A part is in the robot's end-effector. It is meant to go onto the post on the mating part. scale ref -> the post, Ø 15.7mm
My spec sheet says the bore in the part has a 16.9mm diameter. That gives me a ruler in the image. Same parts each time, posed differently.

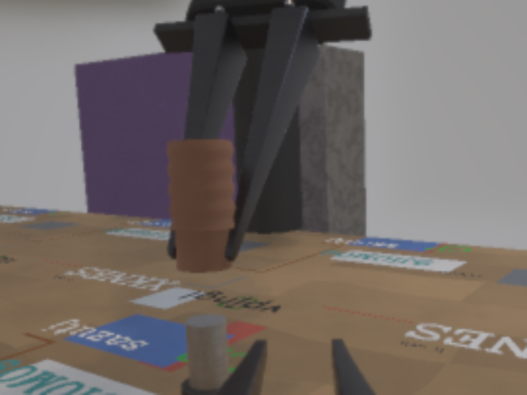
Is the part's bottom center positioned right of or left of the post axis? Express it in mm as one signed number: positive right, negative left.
0.8
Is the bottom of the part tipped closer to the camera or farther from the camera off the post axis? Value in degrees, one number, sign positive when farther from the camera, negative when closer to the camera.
-2.8
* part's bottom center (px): [204, 267]
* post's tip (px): [205, 320]
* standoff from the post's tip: 20.4 mm

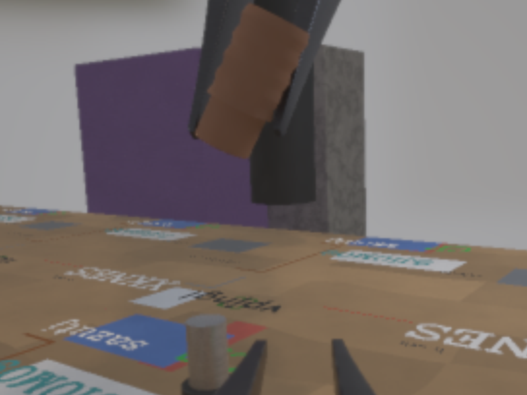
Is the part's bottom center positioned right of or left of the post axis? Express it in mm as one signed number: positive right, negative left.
9.6
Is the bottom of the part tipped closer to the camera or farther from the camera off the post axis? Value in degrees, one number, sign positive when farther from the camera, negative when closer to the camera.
11.0
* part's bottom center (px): [221, 145]
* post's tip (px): [205, 320]
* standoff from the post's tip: 67.0 mm

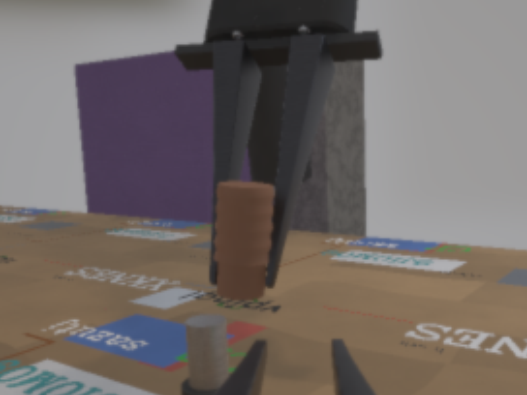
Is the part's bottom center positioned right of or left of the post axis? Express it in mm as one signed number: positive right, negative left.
14.9
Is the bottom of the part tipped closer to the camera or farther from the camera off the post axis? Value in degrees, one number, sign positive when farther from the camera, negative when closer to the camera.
1.9
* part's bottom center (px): [240, 293]
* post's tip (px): [205, 320]
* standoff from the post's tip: 1.1 mm

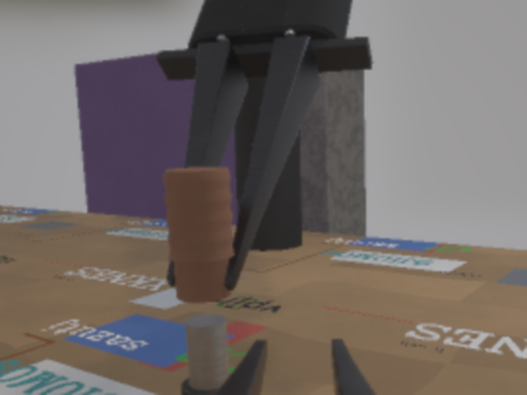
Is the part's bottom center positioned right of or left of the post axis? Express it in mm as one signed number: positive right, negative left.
0.0
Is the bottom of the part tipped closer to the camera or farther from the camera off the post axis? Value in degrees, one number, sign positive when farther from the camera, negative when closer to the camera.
0.0
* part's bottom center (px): [204, 295]
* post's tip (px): [205, 320]
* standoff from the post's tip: 10.0 mm

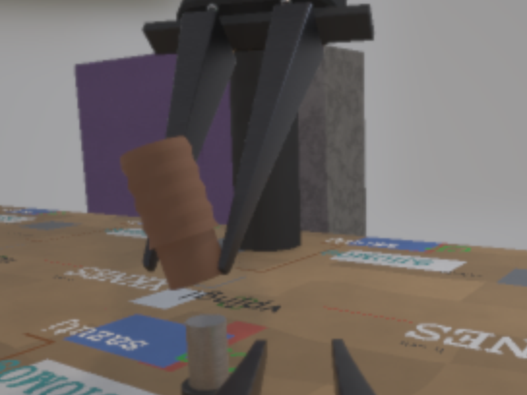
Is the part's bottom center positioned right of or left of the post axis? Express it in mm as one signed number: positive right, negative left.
-1.4
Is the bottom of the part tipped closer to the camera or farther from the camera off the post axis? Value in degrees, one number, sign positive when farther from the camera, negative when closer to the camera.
-8.9
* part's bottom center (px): [199, 280]
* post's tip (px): [205, 320]
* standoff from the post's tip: 21.0 mm

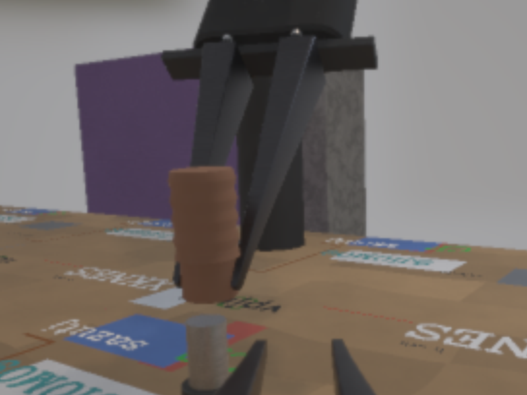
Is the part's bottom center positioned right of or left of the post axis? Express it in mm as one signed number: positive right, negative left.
2.3
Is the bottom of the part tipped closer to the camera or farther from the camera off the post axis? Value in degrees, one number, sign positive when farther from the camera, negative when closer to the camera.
1.5
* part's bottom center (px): [210, 295]
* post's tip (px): [205, 320]
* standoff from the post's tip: 10.0 mm
